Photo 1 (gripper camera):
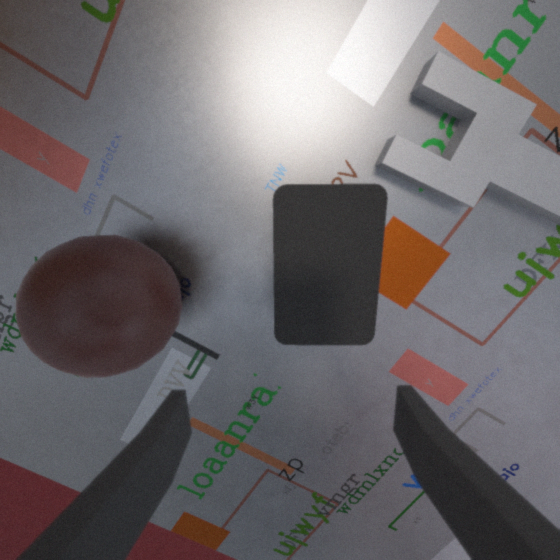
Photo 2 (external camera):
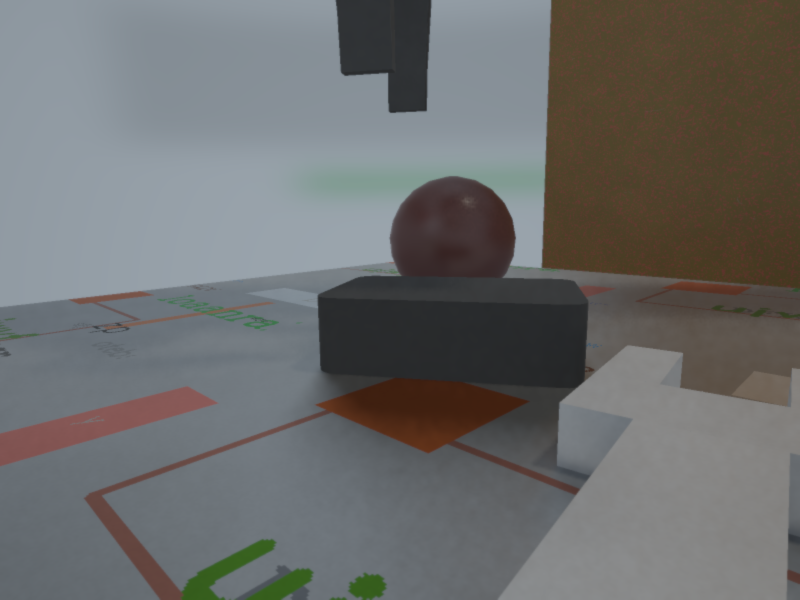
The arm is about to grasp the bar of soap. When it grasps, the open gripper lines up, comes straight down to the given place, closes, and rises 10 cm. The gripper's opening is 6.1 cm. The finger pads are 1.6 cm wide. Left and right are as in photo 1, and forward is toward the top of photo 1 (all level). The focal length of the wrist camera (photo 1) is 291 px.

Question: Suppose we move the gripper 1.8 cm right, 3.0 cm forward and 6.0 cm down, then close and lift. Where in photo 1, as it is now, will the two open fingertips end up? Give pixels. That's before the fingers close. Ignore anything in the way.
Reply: (261, 268) and (392, 264)

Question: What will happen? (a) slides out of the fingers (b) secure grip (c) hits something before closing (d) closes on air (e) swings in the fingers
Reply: d

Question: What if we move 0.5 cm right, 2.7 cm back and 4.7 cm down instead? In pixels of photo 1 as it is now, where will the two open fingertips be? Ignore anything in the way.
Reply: (234, 389) and (362, 386)

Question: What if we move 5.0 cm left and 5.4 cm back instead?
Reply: (61, 537) and (233, 536)
